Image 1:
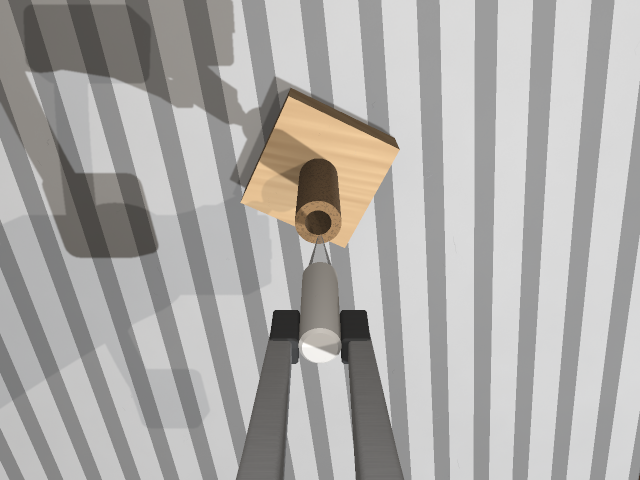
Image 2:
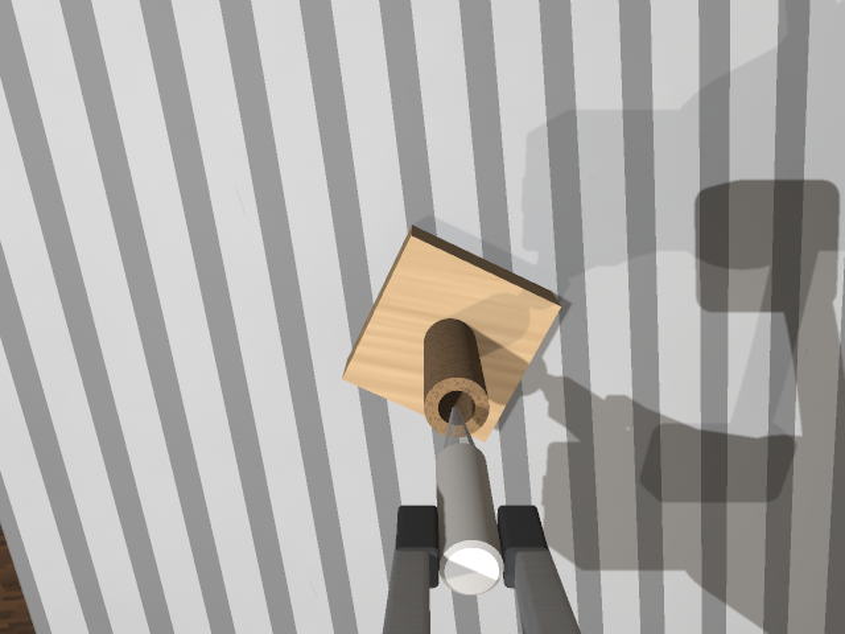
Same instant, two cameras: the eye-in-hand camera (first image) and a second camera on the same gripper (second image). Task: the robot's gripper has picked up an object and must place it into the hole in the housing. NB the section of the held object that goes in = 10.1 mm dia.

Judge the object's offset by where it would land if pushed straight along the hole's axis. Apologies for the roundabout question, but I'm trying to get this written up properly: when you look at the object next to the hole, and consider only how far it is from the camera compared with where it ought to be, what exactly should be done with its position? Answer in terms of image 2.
Move it farther from the camera
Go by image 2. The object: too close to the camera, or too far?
Too close
